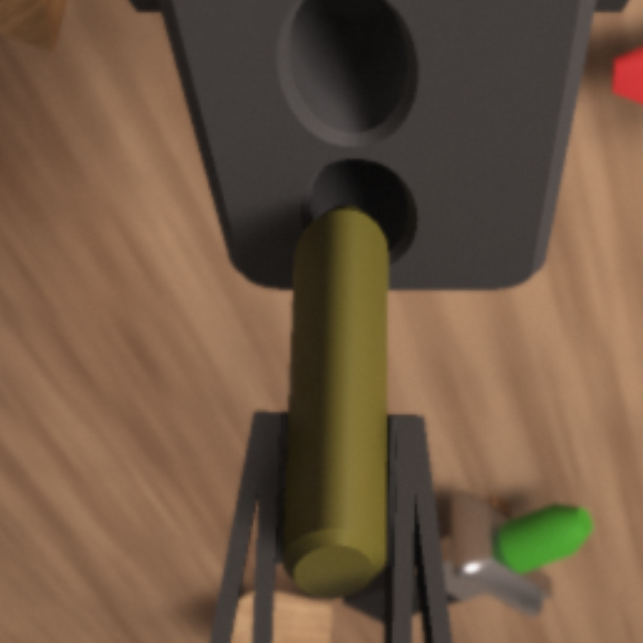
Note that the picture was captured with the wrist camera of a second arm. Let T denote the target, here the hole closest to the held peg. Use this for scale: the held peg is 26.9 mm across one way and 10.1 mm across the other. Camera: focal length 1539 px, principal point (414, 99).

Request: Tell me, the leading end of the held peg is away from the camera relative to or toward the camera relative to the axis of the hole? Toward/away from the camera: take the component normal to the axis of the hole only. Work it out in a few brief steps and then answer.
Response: Leading end at (341, 251), hole at (359, 219)
Gap along the axis ≈ 1.7 mm
Pushed straight in, it lands at (341, 237)
Its miss has a component of 18.8 px away from the camera
Scale that way ≈ 3.73 px/mm
Offset = 18.8 / 3.73 = 5.0 mm
Final answer: away

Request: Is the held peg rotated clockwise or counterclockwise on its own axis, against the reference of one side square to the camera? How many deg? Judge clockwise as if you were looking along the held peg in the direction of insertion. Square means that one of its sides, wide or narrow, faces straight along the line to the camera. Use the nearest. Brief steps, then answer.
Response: Across its leading end, its midline runs from (305, 250) to (376, 252)
Square to the camera, that would run from (305, 251) to (376, 252)
So it's rolled about 2° clockwise
Final answer: clockwise, 2°

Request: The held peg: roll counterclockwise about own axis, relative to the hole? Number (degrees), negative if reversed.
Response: -5
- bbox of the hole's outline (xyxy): [310, 164, 408, 266]
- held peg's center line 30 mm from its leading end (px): (334, 530)
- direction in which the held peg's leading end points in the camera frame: [0.00, -0.87, 0.49]
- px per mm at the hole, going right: 9.4
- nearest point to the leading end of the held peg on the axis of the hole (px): (359, 233)
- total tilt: 1°
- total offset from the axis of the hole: 5.4 mm
